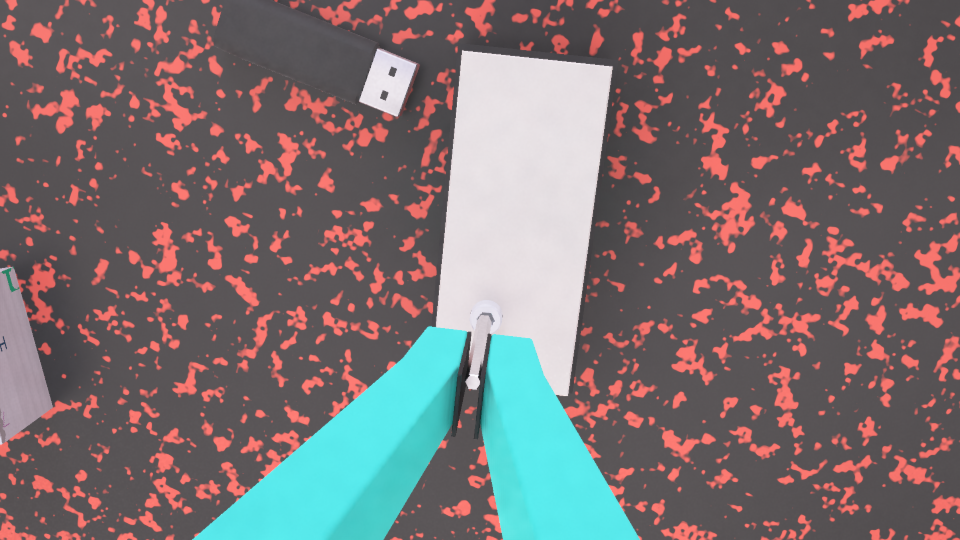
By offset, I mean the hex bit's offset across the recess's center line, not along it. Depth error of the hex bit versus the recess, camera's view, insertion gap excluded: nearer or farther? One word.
nearer
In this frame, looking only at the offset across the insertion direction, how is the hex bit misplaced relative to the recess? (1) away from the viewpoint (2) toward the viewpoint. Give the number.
2
